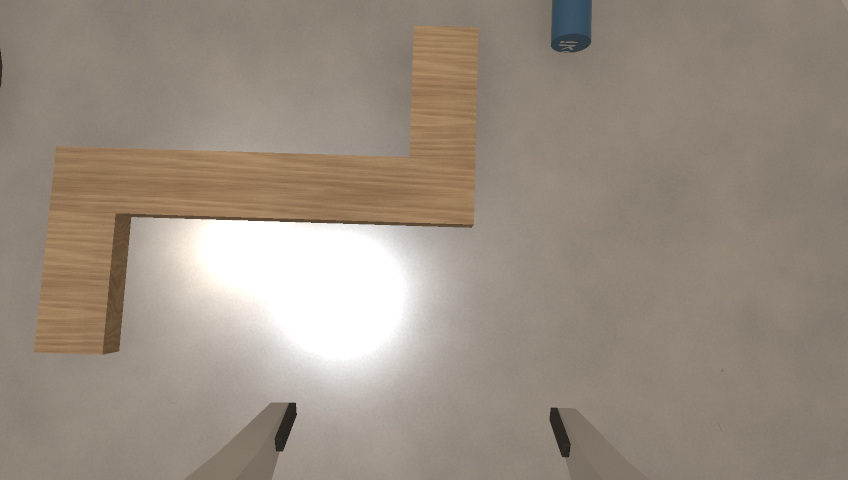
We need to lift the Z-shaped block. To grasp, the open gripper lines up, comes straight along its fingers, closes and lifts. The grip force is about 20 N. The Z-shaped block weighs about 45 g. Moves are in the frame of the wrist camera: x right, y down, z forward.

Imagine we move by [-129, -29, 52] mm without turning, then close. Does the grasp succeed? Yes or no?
Yes

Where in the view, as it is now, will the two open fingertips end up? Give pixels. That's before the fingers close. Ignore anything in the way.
[2, 288] and [187, 292]

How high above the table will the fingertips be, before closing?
7 mm

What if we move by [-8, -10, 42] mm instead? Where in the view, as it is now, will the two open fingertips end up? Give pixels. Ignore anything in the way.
[304, 342] and [499, 346]

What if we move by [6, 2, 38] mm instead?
[341, 379] and [541, 383]

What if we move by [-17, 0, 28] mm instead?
[268, 380] and [479, 384]

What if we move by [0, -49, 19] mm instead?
[311, 240] and [534, 244]

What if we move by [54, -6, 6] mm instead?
[482, 380] and [726, 385]

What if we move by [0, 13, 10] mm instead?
[305, 437] and [541, 442]

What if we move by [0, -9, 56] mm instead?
[332, 339] and [514, 342]
